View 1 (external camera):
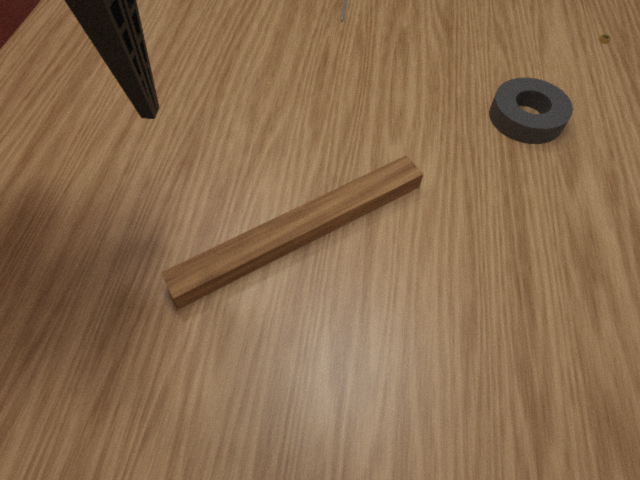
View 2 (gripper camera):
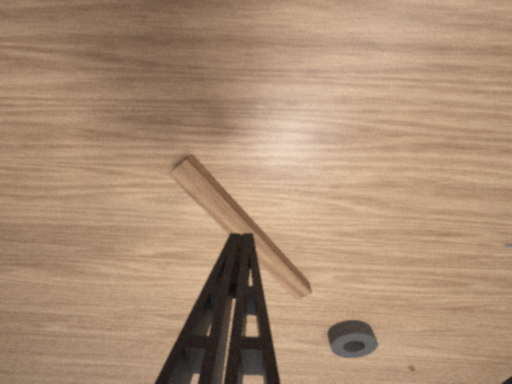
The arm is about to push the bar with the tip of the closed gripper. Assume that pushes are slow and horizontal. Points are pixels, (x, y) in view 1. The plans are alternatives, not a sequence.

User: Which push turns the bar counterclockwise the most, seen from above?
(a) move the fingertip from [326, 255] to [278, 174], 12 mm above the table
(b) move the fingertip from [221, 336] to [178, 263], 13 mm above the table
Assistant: (a)

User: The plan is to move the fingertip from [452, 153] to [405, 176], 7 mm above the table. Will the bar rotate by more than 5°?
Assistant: No

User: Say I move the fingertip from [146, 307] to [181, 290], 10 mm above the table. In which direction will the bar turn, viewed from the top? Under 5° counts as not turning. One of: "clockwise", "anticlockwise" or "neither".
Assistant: neither
